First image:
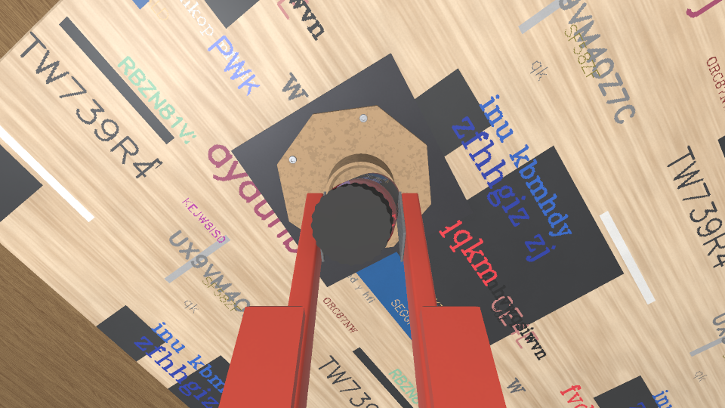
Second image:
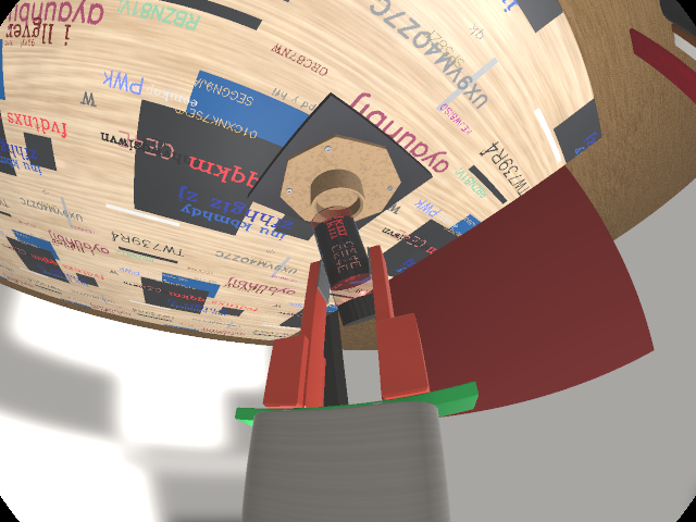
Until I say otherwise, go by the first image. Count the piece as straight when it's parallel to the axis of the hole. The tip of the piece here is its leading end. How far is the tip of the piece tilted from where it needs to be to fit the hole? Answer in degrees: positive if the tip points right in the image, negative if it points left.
+7°
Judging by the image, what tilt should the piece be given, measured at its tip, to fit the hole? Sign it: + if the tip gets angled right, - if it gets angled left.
-7°
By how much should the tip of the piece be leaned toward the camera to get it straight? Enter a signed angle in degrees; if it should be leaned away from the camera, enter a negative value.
13°
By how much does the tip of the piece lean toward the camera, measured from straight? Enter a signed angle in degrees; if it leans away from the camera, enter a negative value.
-13°
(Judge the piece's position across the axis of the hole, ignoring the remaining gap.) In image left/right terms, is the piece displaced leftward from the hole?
No
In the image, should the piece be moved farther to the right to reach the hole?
No
